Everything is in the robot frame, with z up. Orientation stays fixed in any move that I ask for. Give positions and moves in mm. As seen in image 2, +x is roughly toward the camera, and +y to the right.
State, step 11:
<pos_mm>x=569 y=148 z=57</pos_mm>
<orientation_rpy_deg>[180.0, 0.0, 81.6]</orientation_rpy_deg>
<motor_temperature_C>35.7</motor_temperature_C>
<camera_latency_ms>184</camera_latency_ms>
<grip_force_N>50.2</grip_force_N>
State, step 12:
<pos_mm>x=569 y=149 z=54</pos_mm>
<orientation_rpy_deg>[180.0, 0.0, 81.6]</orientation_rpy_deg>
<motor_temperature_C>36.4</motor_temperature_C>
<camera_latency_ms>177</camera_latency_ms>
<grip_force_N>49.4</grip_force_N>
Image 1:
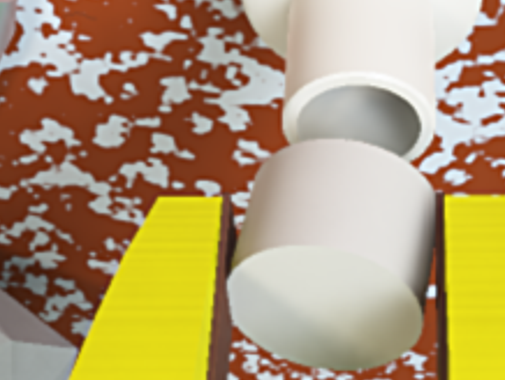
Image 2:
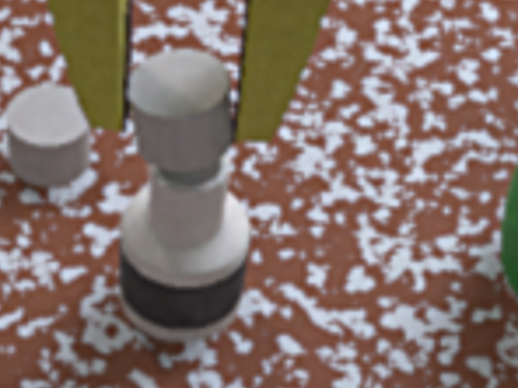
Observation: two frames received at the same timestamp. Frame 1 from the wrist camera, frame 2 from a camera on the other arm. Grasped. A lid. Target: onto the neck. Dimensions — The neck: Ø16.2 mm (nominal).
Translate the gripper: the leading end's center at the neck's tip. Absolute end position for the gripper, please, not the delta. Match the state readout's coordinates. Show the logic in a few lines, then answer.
Now at x=569 y=149 z=54
Move by x=-2 y=1 z=-9
x: 569 - 2 = 567
y: 149 + 1 = 150
z: 54 - 9 = 45
Answer: x=567 y=150 z=45

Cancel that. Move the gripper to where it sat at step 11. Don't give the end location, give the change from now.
x=0 y=-1 z=3
